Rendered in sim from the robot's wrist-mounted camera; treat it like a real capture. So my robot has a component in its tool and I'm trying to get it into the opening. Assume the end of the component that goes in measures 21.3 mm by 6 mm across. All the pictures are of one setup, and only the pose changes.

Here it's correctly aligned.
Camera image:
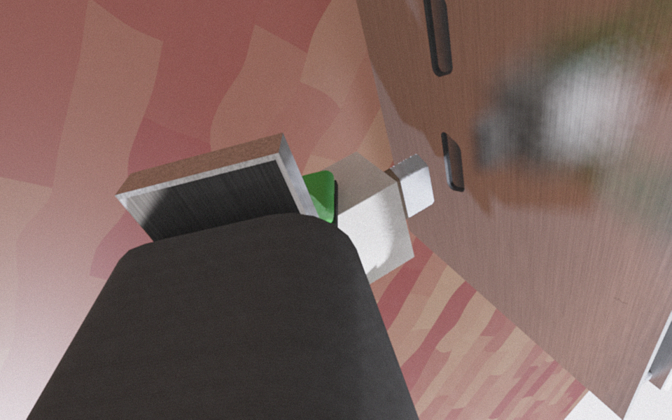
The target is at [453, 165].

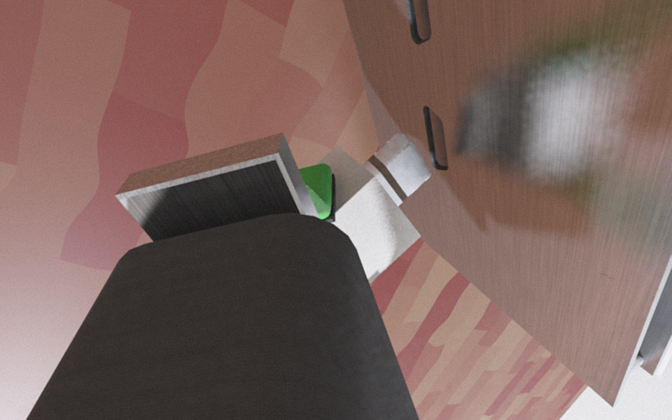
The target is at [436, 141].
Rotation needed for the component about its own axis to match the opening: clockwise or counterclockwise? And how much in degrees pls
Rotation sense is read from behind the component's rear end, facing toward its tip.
0.0°
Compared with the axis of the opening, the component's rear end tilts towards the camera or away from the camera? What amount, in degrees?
Away, 11.7°
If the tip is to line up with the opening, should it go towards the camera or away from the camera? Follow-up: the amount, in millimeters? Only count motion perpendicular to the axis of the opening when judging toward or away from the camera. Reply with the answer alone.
Away, 2 mm
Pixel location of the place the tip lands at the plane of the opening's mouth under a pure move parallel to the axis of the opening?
[440, 142]
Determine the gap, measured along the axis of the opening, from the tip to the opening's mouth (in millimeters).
9 mm

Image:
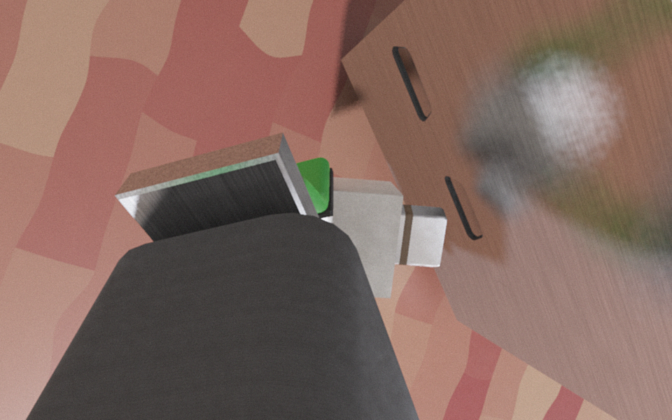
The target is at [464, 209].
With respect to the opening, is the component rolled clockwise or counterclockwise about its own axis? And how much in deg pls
Clockwise, 5.4°
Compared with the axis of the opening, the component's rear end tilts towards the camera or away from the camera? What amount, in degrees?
Away, 2.7°
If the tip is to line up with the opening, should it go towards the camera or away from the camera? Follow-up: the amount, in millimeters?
Towards, 2 mm
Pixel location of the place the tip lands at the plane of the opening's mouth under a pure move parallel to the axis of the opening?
[469, 222]
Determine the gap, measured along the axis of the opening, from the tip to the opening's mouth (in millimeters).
12 mm

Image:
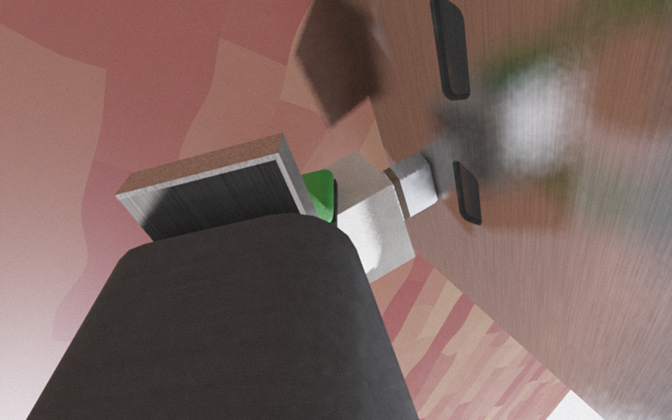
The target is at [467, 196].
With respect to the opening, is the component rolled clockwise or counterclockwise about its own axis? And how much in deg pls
Counterclockwise, 2.8°
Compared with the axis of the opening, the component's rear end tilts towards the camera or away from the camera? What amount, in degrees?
Away, 4.3°
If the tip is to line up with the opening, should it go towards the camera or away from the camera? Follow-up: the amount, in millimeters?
Towards, 14 mm
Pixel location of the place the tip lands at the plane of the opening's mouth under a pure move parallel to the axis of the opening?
[429, 178]
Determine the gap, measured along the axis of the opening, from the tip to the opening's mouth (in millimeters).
0 mm

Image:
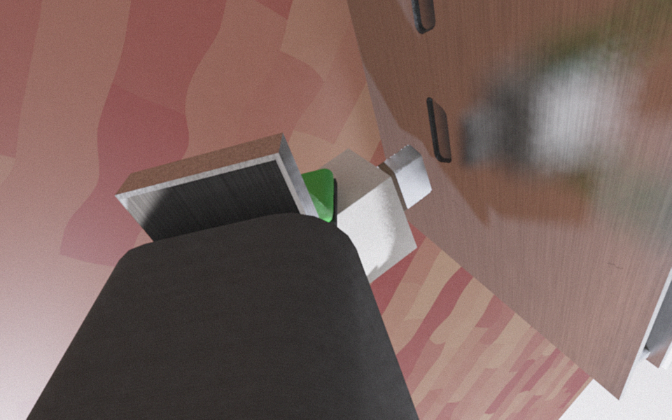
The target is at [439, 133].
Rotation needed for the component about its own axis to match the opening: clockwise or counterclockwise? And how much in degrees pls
0.0°
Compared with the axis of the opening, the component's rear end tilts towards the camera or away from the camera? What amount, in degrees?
Away, 1.7°
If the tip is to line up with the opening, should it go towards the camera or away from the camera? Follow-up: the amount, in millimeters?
Towards, 6 mm
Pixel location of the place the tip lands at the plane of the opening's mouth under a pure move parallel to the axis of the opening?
[443, 157]
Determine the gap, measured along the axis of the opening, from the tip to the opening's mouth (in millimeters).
10 mm

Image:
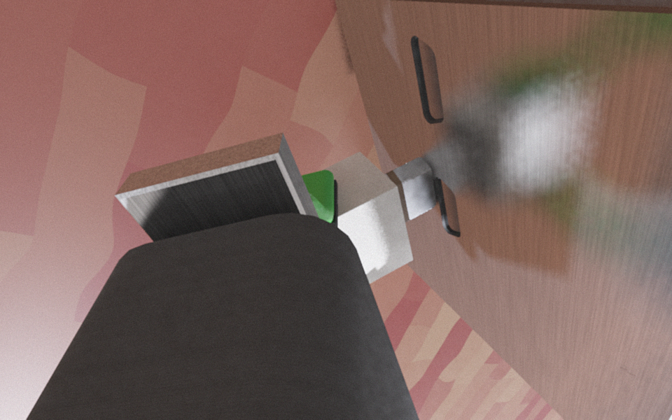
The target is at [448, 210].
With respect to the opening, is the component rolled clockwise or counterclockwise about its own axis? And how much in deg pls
Clockwise, 3.1°
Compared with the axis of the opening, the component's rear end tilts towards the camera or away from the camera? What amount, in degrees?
Away, 2.2°
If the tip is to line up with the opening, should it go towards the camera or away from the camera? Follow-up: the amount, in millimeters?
Towards, 1 mm
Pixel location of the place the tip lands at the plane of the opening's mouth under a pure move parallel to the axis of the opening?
[430, 183]
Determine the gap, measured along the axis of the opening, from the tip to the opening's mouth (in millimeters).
0 mm
